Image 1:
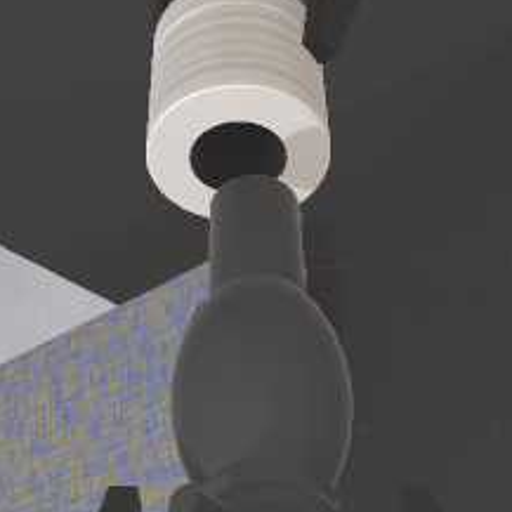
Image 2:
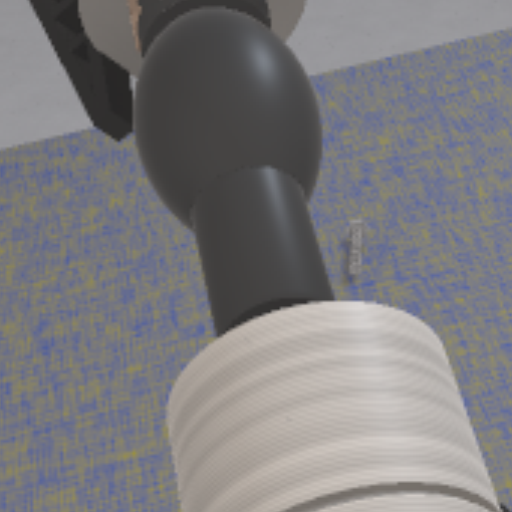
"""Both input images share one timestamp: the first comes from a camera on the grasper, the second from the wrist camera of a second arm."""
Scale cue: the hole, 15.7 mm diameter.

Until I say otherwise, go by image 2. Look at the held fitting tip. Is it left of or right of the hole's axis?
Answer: left
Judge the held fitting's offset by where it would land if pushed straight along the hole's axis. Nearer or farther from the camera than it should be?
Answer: farther
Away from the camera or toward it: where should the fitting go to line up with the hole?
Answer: Toward it
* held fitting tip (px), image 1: [254, 205]
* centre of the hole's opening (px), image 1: [238, 158]
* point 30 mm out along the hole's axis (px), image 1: [240, 304]
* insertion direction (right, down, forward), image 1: [0.00, -0.74, 0.67]
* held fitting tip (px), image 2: [280, 337]
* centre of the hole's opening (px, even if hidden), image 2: [308, 392]
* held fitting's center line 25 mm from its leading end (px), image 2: [241, 180]
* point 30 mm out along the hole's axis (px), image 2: [257, 192]
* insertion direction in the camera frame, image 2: [0.21, 0.73, -0.65]
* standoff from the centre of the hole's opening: 9.6 mm
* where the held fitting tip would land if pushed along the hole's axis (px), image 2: [297, 407]
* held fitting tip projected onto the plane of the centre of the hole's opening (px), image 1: [252, 163]
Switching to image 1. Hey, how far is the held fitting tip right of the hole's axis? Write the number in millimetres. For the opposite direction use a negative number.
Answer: 2.3
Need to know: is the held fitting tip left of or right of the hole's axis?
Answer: right
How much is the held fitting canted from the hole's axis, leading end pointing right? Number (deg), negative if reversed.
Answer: 0
